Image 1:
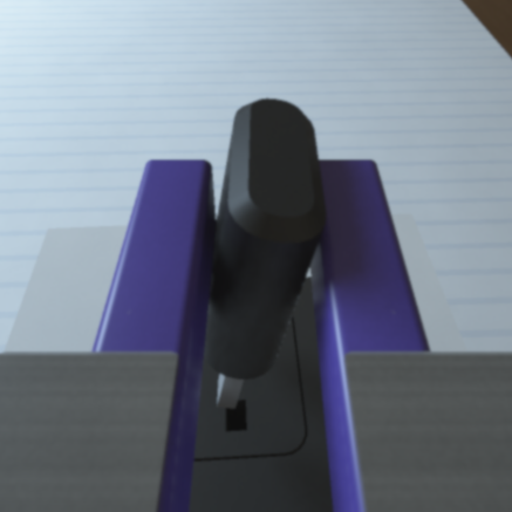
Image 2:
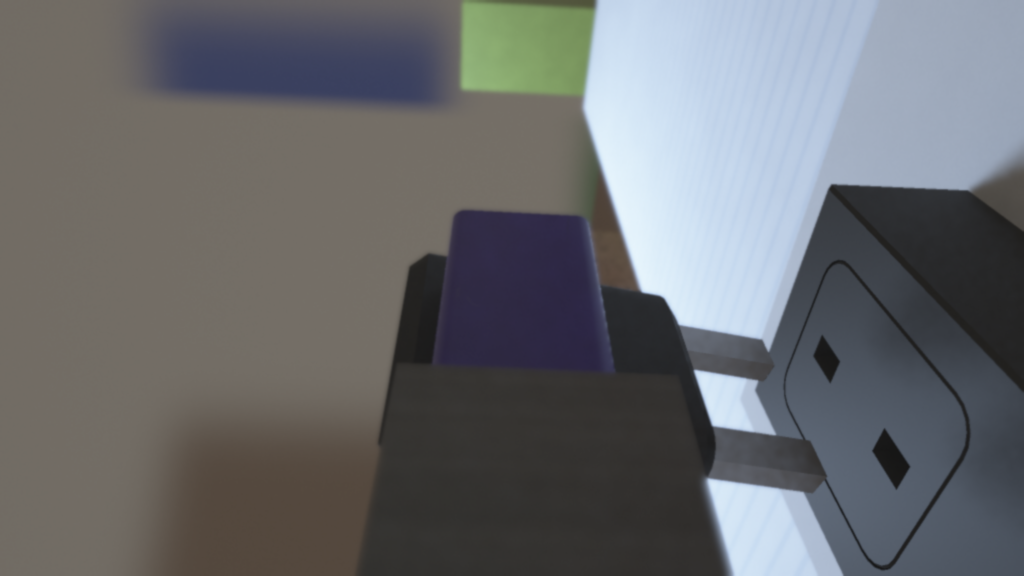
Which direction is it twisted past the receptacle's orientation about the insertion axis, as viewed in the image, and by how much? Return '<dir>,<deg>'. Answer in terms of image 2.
clockwise,3

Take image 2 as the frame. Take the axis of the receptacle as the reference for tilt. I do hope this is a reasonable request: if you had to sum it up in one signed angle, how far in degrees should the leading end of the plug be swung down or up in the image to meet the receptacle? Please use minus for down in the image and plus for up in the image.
+7°

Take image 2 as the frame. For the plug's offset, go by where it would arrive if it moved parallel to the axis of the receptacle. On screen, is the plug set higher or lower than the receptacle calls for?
lower

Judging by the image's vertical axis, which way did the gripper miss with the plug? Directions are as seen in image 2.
Down

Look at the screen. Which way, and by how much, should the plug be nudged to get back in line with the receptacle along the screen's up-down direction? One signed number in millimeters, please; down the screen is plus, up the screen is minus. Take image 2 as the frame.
-1.1 mm

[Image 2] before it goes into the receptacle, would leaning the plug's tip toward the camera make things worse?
no

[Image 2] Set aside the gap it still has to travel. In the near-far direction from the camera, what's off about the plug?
It's too far from the camera.
